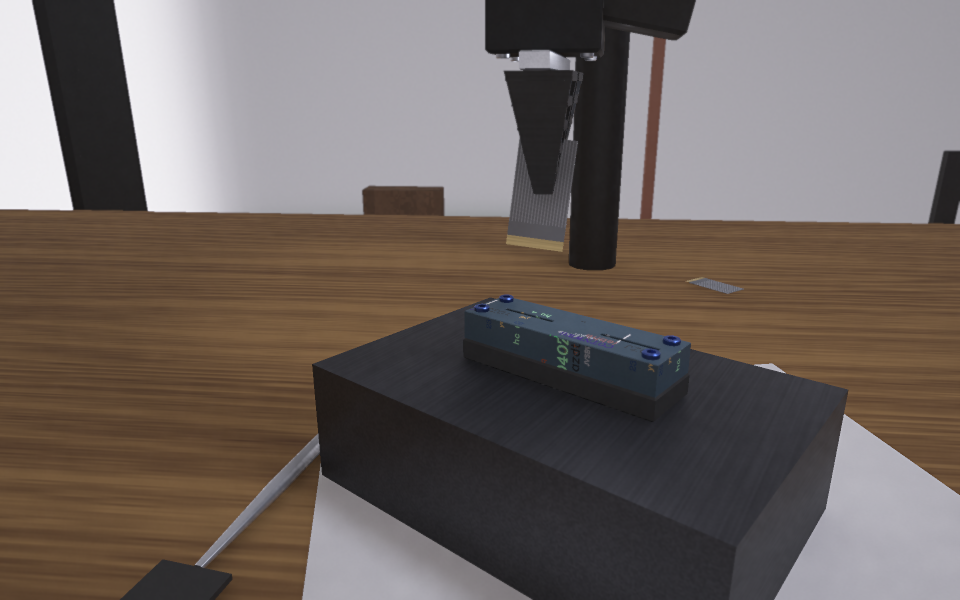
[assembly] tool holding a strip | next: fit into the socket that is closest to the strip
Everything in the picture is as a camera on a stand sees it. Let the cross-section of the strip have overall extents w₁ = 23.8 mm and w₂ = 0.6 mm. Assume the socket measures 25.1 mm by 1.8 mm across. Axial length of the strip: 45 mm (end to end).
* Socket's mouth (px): (528, 314)
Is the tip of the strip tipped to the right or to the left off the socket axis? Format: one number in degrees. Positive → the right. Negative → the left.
-6
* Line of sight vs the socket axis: 70 degrees
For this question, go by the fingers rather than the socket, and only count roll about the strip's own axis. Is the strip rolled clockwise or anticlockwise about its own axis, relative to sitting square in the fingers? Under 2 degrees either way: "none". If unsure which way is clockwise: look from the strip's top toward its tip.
none
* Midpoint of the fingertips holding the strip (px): (545, 191)
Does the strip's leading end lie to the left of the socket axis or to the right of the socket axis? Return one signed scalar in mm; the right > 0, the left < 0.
1.6
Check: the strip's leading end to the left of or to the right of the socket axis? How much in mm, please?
Right, 1.6 mm
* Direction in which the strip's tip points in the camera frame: [-0.12, 0.98, 0.18]
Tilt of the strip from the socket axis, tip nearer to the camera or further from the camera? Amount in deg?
Nearer, 8 degrees
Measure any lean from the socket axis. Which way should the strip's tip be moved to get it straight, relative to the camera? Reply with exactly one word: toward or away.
away
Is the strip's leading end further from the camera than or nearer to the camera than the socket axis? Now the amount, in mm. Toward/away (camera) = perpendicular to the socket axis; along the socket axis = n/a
Further, 1.2 mm
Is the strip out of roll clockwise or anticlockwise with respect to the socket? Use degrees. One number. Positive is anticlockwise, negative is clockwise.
29
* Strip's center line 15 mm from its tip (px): (538, 212)
